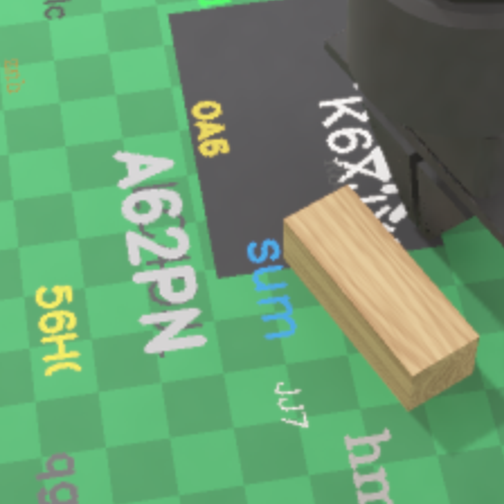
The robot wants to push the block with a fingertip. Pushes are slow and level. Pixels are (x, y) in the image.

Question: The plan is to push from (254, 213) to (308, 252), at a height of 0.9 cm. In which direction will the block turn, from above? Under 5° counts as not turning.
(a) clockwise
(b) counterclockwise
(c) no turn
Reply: c
